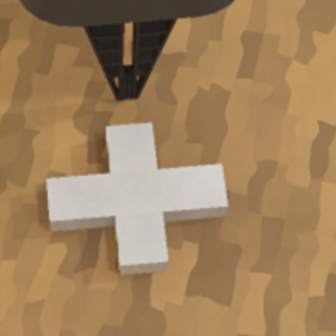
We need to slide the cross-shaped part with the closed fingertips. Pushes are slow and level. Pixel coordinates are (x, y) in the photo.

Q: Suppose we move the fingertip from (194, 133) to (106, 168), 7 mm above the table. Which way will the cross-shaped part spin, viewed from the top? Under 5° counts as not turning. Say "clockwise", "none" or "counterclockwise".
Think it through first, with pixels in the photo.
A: In the photo, it goes mostly left.
The center of mass is at (136, 197).
The push's line passes above the center of mass.
Pushing left, above the center of mass, turns it counterclockwise.
Answer: counterclockwise
